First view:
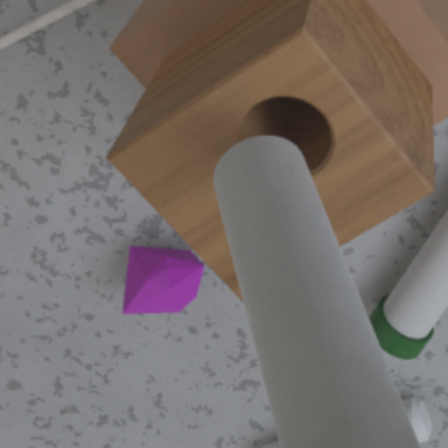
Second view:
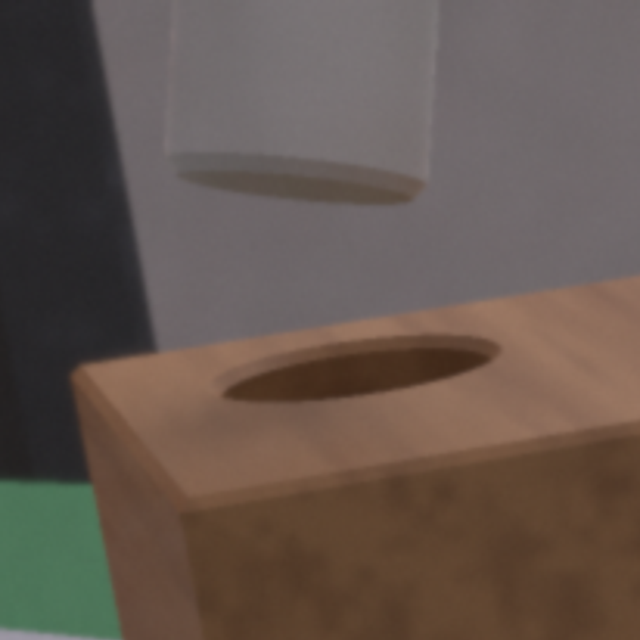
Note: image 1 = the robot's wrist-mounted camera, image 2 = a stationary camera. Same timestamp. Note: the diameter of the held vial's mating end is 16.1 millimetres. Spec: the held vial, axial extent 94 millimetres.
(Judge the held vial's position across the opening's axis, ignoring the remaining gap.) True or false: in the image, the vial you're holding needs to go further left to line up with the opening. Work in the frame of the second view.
False
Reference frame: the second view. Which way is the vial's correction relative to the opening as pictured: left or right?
Right
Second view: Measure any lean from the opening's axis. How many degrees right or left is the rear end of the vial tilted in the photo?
13° right.
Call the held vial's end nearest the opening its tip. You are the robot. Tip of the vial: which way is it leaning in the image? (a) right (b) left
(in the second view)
b
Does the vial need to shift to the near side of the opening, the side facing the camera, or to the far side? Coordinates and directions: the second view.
far
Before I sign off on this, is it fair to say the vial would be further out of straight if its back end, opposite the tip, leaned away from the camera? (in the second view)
Yes
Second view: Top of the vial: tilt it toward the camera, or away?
Toward
